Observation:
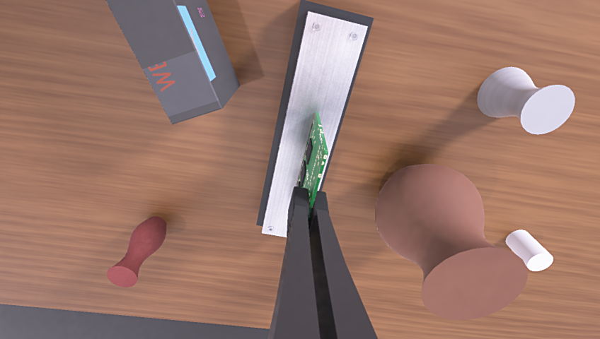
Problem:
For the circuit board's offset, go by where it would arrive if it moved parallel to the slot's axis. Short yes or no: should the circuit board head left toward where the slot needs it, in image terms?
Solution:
Yes

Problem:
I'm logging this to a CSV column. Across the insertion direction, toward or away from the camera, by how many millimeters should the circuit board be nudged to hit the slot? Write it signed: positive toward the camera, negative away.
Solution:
-6.9
